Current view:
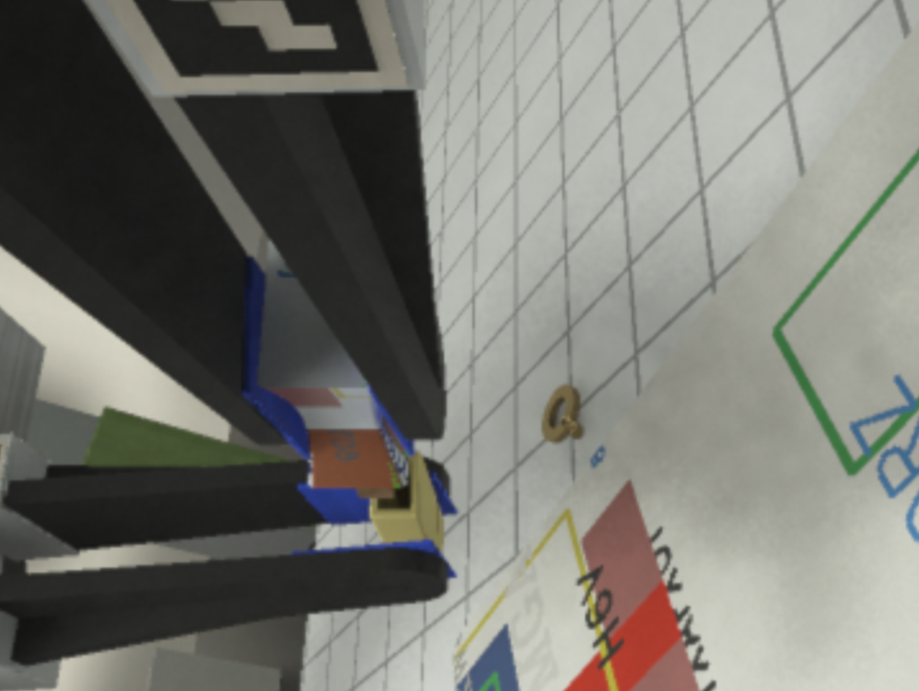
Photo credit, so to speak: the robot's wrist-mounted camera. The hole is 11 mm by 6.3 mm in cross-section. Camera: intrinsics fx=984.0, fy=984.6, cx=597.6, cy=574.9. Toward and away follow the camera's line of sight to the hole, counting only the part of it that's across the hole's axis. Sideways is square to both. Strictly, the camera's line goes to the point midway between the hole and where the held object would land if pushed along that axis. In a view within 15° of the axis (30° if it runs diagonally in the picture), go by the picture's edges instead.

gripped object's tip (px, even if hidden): (378, 472)
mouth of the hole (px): (395, 483)
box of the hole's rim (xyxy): [377, 456, 413, 510]
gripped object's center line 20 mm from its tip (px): (360, 420)
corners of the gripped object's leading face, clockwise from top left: (363, 447), (395, 446), (393, 497), (361, 498)
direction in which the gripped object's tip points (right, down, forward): [-0.06, 0.33, 0.94]
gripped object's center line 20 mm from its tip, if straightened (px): (353, 415)
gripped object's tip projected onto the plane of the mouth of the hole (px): (384, 486)
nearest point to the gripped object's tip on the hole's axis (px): (389, 468)
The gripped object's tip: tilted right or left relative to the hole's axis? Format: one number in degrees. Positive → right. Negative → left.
-2
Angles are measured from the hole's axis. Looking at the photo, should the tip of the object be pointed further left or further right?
It should be pointed further right.
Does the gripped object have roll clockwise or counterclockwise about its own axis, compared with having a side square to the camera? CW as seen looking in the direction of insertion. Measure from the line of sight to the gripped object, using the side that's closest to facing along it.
clockwise
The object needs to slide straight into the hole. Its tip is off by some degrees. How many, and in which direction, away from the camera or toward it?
4 degrees, away from the camera.
